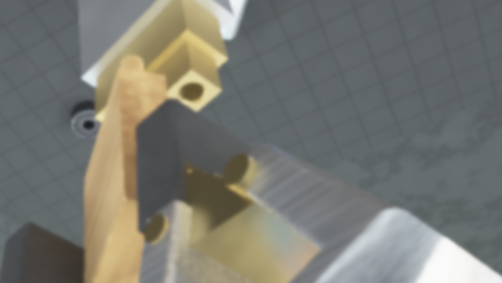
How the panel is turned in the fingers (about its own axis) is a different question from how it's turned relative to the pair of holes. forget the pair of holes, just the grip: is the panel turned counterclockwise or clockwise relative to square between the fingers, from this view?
counterclockwise

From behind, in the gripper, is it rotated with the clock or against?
against

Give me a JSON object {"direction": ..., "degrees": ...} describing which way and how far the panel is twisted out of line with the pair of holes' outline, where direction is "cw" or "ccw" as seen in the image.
{"direction": "ccw", "degrees": 26}

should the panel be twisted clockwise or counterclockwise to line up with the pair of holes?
clockwise

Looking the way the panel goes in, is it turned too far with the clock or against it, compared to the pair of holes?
Against it

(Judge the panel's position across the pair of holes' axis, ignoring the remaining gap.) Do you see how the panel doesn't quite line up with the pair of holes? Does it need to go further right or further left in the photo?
It needs to go further right.

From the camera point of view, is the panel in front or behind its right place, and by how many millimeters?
In front, 7.7 mm

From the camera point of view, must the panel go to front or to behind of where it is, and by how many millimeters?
To behind, 7.7 mm
